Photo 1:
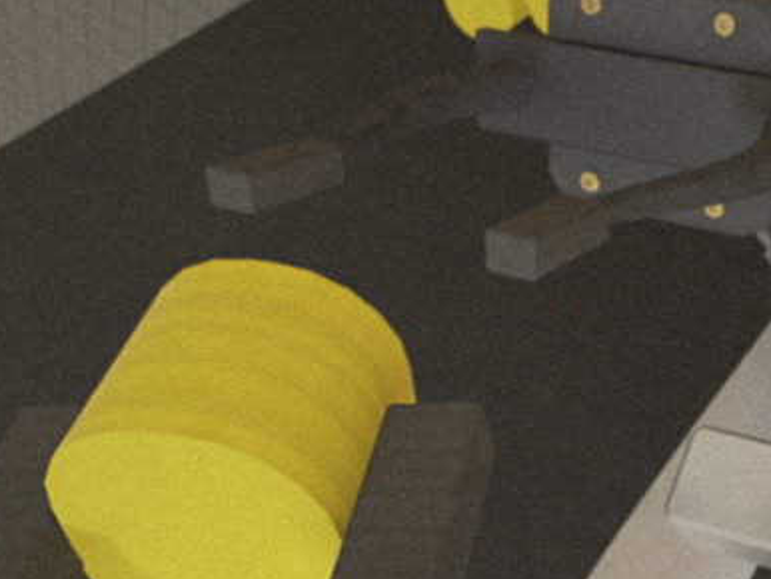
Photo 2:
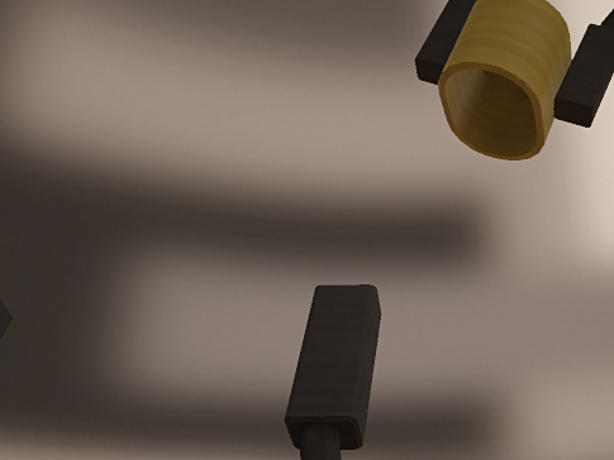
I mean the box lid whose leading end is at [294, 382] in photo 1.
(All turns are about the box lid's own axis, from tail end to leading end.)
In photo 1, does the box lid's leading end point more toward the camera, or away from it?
Away

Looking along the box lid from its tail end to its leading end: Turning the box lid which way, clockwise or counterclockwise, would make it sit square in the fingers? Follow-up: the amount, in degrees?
Counterclockwise, 7 deg

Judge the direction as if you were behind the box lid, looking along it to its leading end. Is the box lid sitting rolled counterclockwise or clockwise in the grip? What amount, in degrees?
Clockwise, 7 deg

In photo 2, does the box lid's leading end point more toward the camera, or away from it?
Toward
